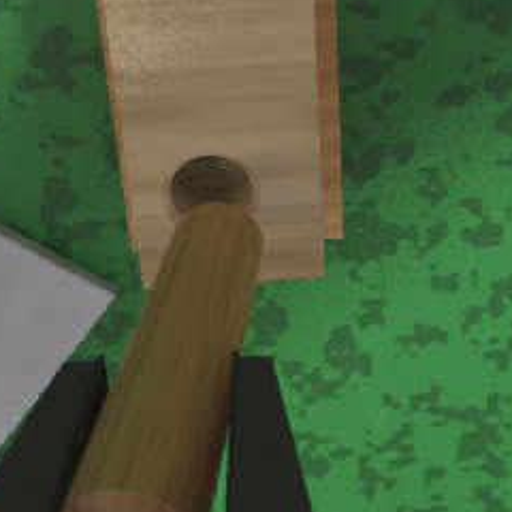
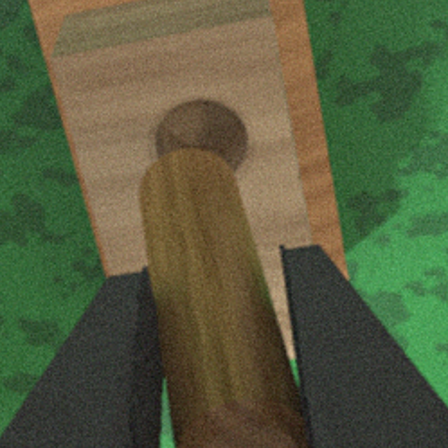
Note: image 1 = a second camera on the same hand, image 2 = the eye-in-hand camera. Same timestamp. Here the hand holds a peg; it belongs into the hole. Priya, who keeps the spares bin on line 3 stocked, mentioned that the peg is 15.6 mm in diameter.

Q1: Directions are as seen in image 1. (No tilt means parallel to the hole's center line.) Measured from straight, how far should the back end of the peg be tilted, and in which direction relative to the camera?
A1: 2°, away from the camera
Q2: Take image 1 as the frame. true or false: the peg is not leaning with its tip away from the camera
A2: false
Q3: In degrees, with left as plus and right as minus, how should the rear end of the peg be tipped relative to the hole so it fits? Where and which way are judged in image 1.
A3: -7°
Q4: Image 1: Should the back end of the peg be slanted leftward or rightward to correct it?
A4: It should be slanted rightward.
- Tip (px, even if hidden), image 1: [220, 236]
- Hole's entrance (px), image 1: [211, 196]
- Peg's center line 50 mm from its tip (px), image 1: [154, 458]
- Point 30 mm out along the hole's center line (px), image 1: [203, 295]
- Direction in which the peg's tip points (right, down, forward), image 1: [0.09, -0.32, 0.94]
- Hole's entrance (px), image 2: [201, 146]
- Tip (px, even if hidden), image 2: [186, 187]
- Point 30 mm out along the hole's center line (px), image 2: [199, 234]
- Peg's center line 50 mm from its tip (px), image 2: [230, 386]
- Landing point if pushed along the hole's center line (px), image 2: [188, 148]
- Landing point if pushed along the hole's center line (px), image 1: [222, 194]
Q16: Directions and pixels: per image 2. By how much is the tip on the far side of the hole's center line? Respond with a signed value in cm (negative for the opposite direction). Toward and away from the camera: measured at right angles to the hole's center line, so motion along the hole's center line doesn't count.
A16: +0.06
